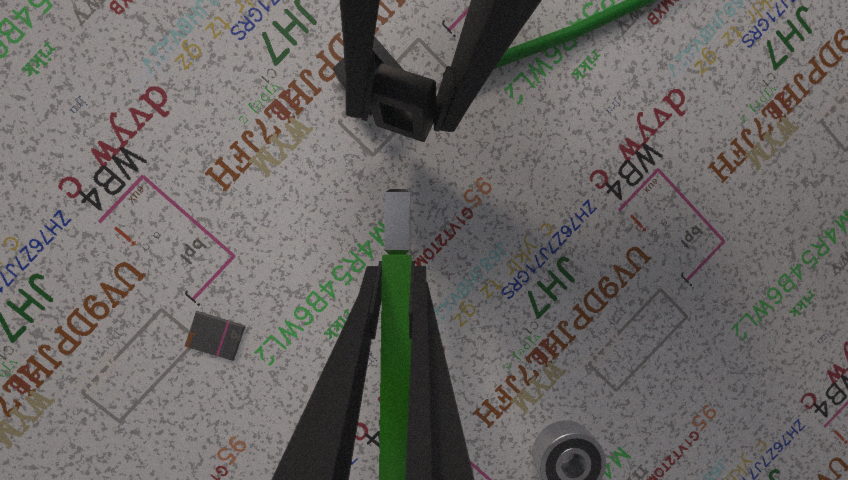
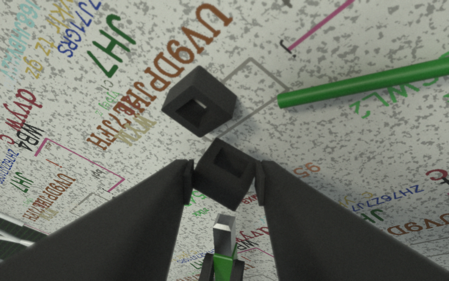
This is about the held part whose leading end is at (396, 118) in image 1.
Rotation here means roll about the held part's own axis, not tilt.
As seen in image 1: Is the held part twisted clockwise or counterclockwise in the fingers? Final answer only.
counterclockwise
